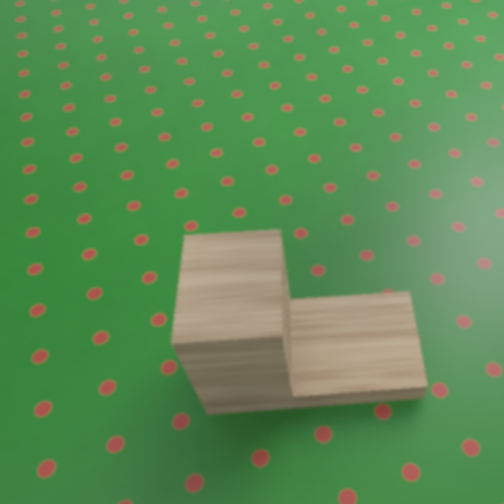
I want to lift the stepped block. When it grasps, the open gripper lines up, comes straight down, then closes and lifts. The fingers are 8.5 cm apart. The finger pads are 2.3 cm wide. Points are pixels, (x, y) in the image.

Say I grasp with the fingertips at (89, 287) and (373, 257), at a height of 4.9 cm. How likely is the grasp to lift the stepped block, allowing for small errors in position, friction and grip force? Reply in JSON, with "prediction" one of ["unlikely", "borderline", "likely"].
{"prediction": "borderline"}
